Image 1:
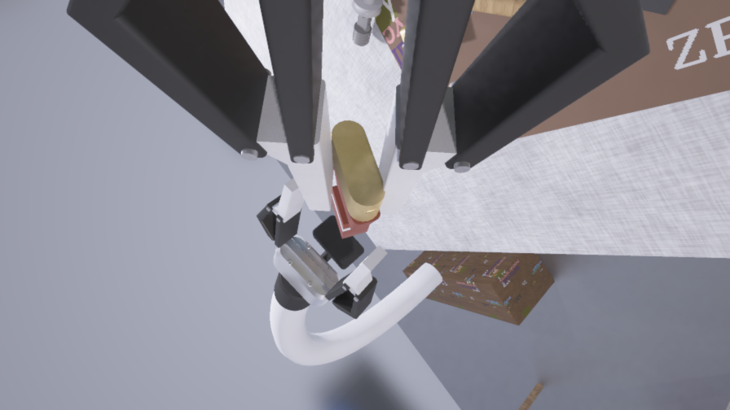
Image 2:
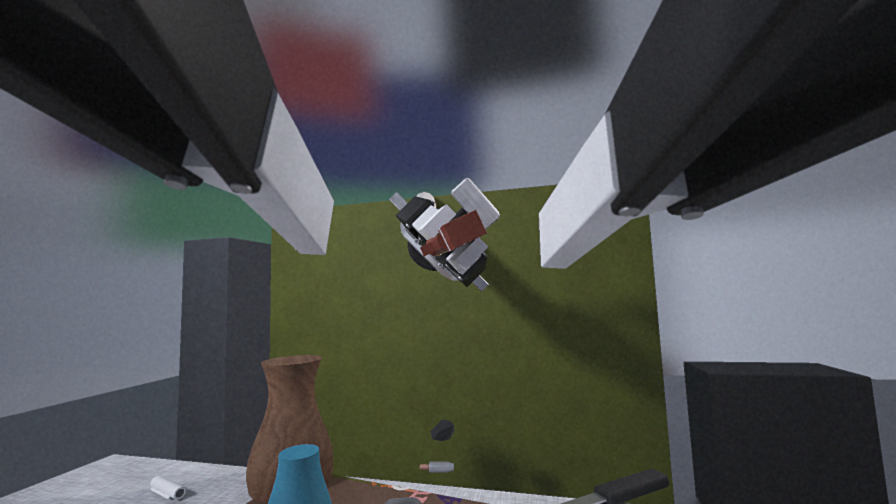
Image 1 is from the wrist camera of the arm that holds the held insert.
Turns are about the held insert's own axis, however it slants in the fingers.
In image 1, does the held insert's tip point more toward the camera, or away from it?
away

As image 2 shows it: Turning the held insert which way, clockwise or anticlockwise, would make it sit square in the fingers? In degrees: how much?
anticlockwise, 19.8 degrees

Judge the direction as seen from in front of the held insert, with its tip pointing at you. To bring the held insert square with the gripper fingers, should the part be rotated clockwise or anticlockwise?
anticlockwise

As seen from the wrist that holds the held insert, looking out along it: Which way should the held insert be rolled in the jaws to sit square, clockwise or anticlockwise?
clockwise

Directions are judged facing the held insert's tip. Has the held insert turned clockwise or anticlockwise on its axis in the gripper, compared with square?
clockwise
